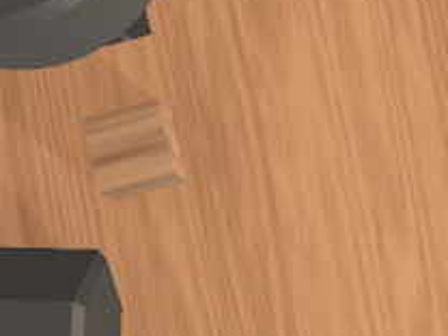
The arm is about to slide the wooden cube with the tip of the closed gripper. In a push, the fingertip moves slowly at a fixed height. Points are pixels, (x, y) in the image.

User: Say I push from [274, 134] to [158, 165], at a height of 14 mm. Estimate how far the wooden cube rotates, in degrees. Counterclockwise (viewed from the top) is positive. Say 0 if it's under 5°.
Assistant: -21
